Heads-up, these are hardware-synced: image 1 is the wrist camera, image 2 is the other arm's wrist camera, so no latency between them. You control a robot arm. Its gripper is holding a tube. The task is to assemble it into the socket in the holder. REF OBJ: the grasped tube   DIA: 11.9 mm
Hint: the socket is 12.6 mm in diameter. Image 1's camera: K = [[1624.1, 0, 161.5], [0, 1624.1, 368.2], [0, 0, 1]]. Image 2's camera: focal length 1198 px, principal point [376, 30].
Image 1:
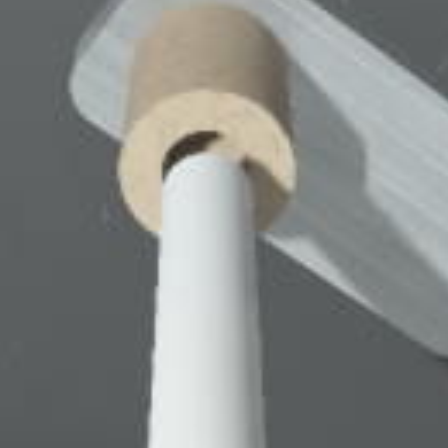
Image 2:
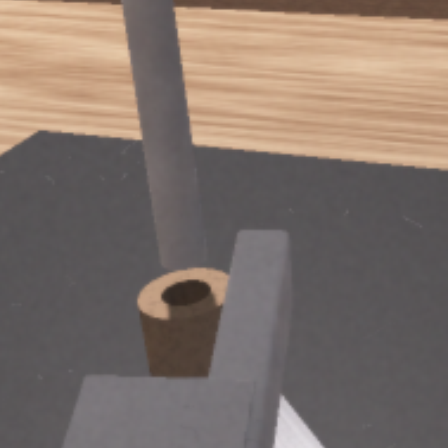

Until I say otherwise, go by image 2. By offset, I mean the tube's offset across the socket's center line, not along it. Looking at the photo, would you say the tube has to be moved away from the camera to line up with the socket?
No

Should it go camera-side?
Yes.

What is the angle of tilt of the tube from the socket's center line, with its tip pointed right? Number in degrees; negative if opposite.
-1
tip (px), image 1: [207, 193]
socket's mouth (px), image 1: [206, 172]
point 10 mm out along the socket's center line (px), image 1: [206, 205]
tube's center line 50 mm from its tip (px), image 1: [207, 397]
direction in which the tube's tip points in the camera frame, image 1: [0.02, -0.53, 0.85]
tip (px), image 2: [184, 258]
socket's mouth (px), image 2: [186, 292]
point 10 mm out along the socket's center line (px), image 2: [180, 257]
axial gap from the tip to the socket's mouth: 9.1 mm
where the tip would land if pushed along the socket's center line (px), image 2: [189, 290]
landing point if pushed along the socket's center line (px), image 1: [208, 164]
